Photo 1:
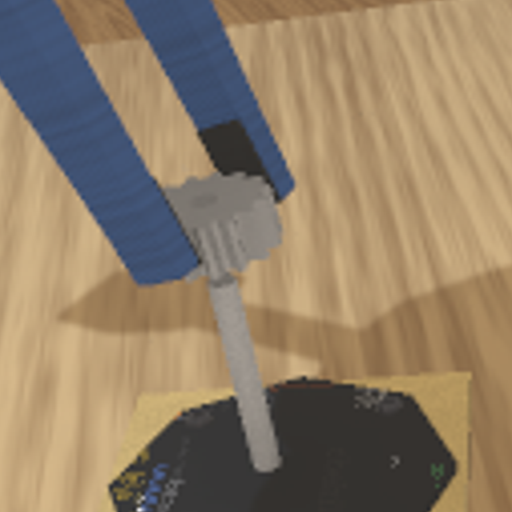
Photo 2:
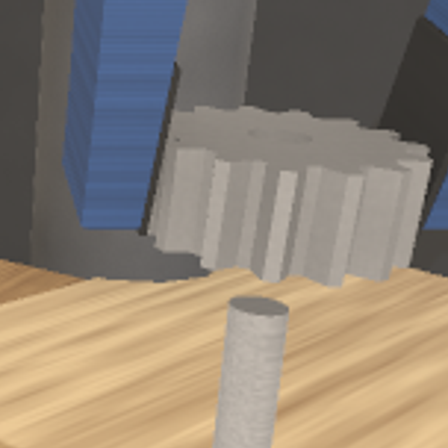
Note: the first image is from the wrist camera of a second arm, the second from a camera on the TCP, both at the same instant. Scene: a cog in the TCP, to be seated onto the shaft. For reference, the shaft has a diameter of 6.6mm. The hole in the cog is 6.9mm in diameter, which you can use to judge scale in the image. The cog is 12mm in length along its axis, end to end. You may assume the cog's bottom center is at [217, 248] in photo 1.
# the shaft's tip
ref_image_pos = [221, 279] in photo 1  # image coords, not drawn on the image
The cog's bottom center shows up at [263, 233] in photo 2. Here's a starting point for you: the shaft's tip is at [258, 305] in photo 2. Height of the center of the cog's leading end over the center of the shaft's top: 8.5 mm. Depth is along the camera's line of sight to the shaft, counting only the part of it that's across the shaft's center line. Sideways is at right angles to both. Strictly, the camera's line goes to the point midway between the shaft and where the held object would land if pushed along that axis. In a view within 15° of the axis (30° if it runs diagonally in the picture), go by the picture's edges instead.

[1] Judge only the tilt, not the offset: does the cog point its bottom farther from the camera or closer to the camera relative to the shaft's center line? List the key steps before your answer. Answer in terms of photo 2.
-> If it were straight, the cog would be seen about 75° from end-on
It's seen about 71° from end-on
Its rear end leans 75 - 71 = 4° closer to the camera, so its bottom points farther from the camera
=> Farther

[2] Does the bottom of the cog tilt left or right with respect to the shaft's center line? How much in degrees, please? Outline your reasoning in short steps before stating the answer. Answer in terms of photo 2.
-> Bottom at [263, 233]
10 mm back along its center line: [277, 150]
If it were straight, that would be at [273, 149]
The difference has a component of 3.8 px right
At about 9.59 px/mm, that's 3.8 / 9.59 = 0.4 mm
Its rear end leans asin(0.4 / 10) = 2° that way, so its bottom points left
=> Left, 2°
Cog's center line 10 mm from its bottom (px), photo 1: [204, 208]
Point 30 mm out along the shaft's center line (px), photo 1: [191, 160]
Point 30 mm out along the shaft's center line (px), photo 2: [289, 48]
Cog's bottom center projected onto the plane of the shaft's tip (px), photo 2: [255, 302]
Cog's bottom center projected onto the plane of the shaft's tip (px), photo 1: [225, 280]

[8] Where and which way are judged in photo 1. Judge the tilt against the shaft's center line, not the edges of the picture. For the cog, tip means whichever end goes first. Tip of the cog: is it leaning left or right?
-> Right.

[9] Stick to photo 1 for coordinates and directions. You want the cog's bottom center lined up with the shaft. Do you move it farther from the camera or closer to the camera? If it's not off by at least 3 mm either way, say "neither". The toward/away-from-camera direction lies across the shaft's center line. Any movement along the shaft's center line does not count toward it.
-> neither

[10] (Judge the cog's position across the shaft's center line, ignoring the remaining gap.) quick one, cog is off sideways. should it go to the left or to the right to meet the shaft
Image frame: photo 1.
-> to the left

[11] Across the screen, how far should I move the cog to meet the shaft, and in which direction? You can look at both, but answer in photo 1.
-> 0.8 mm to the left
